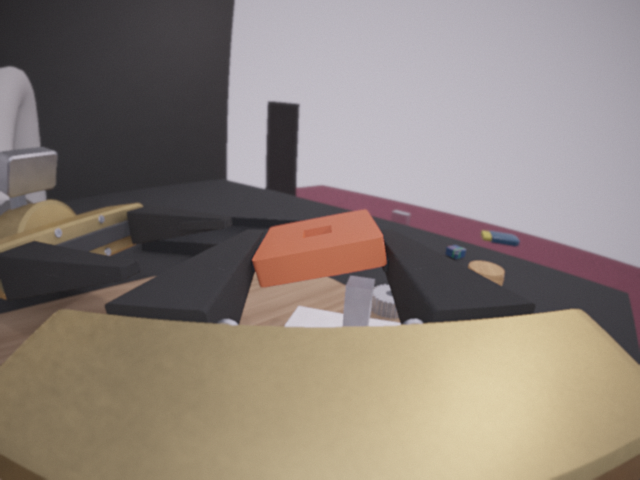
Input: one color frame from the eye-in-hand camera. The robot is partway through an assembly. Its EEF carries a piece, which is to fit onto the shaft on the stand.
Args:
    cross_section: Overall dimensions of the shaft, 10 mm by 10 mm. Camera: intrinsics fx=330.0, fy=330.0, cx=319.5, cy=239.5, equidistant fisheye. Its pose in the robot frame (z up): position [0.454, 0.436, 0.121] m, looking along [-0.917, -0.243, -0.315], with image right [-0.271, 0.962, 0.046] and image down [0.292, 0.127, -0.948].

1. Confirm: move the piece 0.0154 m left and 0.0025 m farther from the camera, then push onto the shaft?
Not yet. That move goes the wrong way. Swing the piece's back end 14 deg right, pivoting on its bottom. Turn it 15 deg clockwise, as seen from its back end. Shift the piece 0.0154 m right and 0.0025 m farther from the camera. Then push it straight on.

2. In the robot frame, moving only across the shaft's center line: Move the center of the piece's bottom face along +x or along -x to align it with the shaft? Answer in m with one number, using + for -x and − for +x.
+0.0052

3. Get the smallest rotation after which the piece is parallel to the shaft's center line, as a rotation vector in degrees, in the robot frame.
[-14, -2, 0]

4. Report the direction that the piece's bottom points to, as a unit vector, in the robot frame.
[-0.04, 0.24, -0.97]

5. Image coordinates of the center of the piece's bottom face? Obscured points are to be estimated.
(322, 255)

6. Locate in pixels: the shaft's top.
(360, 282)

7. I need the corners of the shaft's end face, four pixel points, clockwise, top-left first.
(350, 275), (374, 279), (371, 289), (345, 285)

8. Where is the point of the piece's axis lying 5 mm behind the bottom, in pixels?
(319, 243)

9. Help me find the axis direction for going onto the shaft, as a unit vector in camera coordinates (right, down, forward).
[-0.05, 0.95, 0.32]

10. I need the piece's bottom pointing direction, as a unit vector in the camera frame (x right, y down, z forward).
[0.20, 0.94, 0.29]

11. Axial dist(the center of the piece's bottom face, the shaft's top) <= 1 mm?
no

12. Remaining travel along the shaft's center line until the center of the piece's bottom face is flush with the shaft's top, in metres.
0.0110 m

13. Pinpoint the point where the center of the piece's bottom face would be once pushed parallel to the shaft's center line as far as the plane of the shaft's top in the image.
(321, 282)
